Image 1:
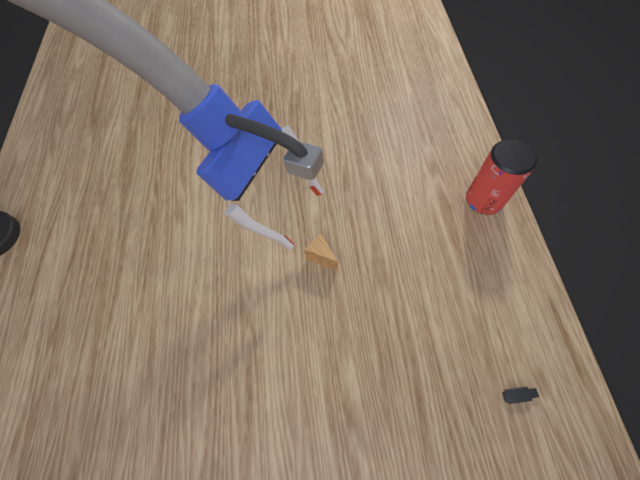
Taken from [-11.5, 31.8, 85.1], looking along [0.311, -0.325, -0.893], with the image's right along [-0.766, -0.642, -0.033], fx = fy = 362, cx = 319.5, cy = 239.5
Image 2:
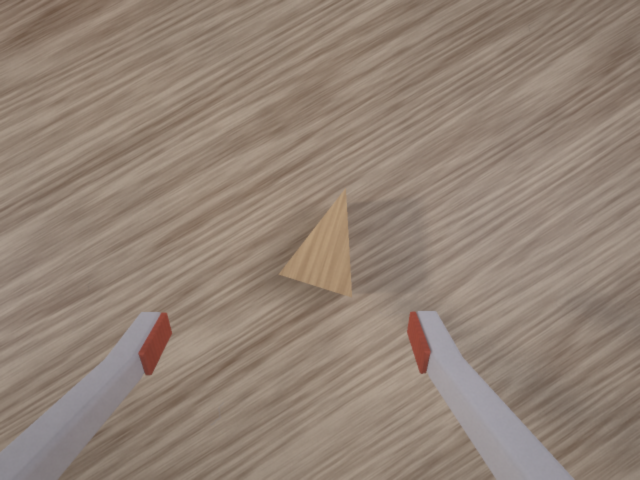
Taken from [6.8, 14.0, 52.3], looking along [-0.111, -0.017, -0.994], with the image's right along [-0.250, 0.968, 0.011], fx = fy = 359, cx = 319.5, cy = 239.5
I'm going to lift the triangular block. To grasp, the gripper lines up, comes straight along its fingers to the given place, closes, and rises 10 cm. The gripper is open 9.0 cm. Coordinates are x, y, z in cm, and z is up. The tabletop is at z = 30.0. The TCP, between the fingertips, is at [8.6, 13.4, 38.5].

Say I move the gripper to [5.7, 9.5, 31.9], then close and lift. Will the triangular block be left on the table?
Yes.

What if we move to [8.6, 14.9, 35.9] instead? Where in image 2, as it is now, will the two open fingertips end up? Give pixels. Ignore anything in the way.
[224, 324] and [424, 323]

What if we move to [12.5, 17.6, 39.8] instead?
[239, 477] and [514, 475]

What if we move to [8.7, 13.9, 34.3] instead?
[212, 317] and [395, 317]

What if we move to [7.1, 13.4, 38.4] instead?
[181, 284] and [416, 284]
